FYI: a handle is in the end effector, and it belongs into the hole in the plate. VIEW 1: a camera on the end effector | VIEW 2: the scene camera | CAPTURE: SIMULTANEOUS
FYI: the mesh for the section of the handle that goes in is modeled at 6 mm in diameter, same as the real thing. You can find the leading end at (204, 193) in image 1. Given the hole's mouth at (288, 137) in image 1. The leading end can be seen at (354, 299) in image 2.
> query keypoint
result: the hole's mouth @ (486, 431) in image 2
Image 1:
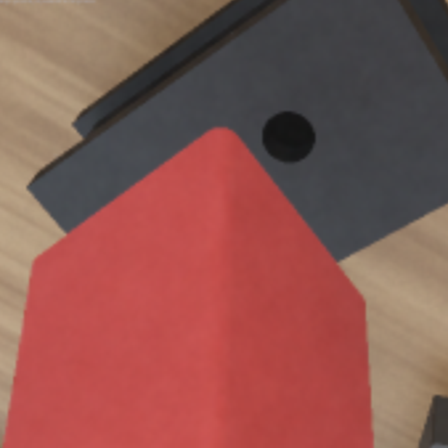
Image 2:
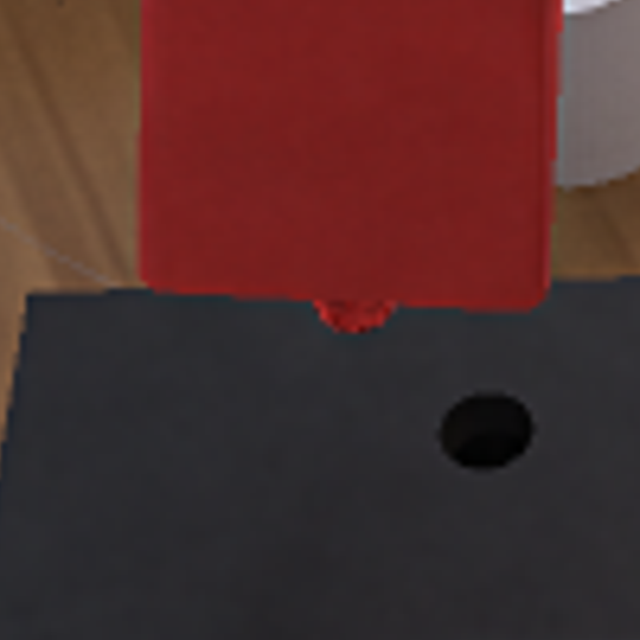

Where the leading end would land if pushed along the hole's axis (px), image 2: (375, 398)

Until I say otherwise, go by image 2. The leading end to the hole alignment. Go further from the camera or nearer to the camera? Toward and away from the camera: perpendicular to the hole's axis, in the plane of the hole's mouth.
Nearer

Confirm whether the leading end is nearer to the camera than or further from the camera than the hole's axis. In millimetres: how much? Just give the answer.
Further, 5 mm
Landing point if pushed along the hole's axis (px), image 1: (222, 150)

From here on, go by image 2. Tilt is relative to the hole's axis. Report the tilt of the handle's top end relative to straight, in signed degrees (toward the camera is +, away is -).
+8°

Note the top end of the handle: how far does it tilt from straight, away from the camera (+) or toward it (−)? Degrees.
-8°
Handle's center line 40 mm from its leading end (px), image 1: (195, 385)

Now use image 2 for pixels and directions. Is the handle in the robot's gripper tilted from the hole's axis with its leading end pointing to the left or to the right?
Left

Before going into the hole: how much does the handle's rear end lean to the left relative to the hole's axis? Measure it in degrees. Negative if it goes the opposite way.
-7
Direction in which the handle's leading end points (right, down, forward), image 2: [-0.13, 0.57, 0.81]

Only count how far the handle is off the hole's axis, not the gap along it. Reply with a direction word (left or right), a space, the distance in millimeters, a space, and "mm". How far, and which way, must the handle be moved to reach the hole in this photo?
right 8 mm
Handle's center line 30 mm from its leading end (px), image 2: (357, 67)
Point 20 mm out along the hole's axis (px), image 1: (265, 209)
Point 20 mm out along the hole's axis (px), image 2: (457, 268)
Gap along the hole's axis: 12 mm

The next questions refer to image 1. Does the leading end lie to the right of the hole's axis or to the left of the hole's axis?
Left

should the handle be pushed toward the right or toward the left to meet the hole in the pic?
toward the right
